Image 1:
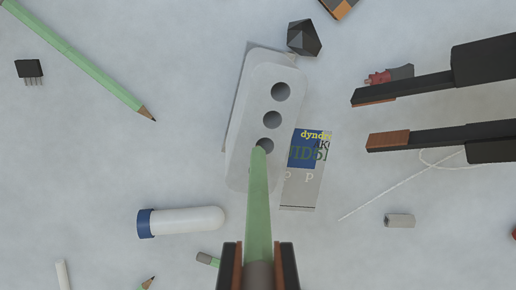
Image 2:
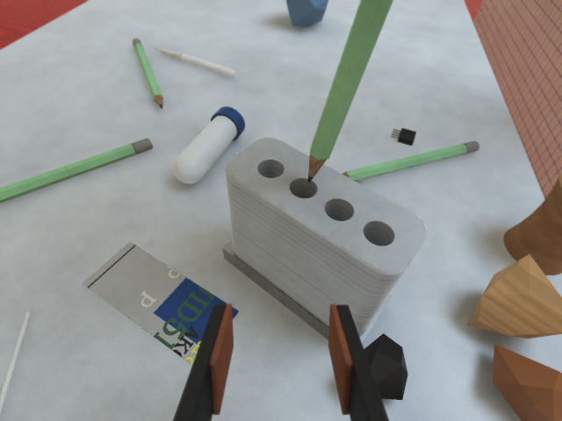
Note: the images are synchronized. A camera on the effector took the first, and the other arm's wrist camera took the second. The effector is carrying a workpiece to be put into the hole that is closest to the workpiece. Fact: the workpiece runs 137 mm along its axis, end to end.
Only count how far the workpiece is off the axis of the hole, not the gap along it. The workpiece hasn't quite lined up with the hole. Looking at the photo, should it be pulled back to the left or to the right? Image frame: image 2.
It should be pulled back to the left.

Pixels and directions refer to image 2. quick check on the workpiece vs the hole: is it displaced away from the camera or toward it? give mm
away from the camera, 3.9 mm

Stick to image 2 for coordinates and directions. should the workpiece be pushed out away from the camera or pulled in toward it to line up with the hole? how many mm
pulled in toward the camera, 3.9 mm

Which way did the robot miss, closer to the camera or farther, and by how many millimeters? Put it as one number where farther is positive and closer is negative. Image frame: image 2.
+3.9 mm

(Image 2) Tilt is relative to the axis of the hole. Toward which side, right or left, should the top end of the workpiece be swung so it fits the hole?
left

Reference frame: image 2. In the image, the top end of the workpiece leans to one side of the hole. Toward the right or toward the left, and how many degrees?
Toward the right, 8°

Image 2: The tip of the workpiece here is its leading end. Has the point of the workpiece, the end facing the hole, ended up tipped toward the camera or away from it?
Toward the camera

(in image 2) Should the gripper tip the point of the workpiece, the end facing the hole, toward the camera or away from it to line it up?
Away from it
